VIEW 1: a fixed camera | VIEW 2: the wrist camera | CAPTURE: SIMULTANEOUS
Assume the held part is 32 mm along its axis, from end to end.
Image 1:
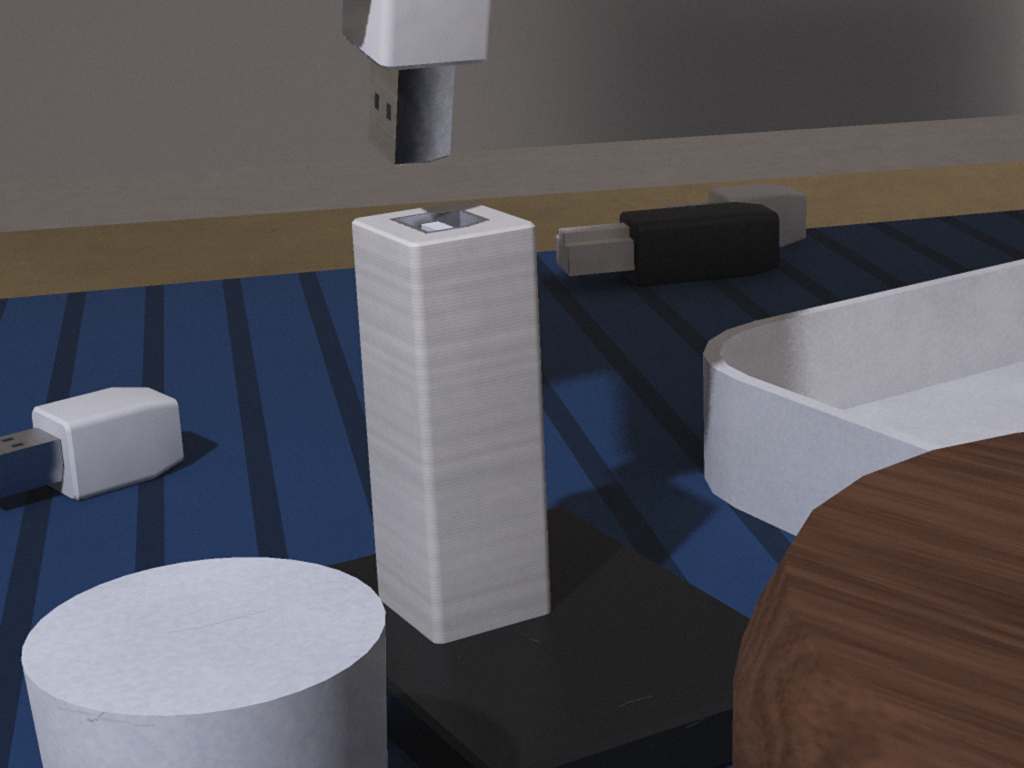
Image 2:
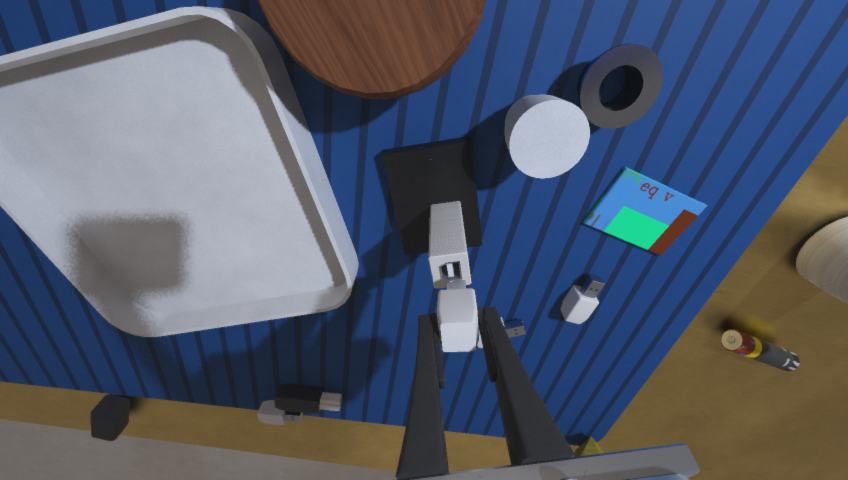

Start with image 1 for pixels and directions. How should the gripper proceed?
Tilt the held part's tail end 5.8 deg to the left and 10.7 deg away from the viewer, pivoting on its tip. Twist it 3.6 deg anticlockwise, as seen from its tail end. Move the held part 3.1 mm to the right and 1.9 mm toward the viewer. Then push it straight in.
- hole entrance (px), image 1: (442, 220)
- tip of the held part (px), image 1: (410, 151)
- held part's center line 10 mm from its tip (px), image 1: (414, 66)
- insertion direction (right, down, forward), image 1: [0.04, 0.95, 0.30]
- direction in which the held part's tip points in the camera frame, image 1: [-0.07, 0.88, 0.47]
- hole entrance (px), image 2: (450, 271)
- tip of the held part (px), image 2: (456, 289)
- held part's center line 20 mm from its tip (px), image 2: (457, 316)
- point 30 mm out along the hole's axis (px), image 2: (453, 324)
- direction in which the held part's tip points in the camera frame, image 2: [0.06, -0.32, 0.94]
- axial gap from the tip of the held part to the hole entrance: 7.9 mm
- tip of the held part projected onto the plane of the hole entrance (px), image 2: (455, 276)
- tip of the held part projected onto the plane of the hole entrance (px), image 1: (414, 218)

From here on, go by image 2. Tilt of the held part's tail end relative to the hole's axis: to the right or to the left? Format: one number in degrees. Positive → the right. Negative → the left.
-1.4
